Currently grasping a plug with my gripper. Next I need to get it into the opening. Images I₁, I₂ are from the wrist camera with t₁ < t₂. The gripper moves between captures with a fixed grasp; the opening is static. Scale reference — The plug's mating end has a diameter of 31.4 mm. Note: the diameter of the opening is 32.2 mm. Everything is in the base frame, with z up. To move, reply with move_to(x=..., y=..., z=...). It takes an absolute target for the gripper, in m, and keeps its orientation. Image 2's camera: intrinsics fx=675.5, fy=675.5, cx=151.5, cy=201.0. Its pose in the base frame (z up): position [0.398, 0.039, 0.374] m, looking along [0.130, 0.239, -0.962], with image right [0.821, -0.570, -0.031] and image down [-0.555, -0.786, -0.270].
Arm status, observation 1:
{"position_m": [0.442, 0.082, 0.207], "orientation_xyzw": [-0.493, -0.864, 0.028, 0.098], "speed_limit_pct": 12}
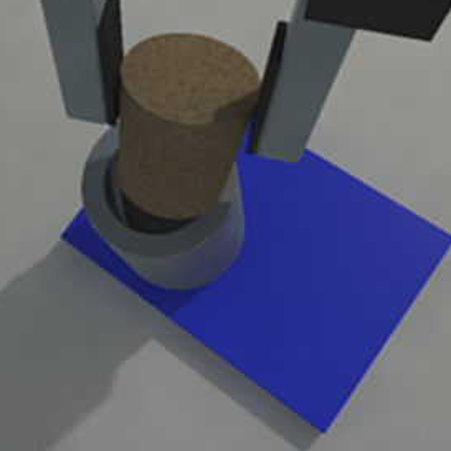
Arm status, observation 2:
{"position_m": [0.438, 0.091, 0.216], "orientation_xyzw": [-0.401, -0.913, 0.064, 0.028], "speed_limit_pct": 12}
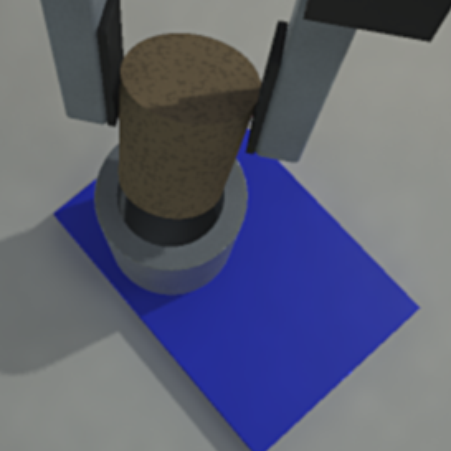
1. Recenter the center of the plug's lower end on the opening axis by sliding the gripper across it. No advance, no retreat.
move_to(x=0.438, y=0.091, z=0.216)

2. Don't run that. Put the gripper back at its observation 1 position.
move_to(x=0.442, y=0.082, z=0.207)

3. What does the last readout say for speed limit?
12%
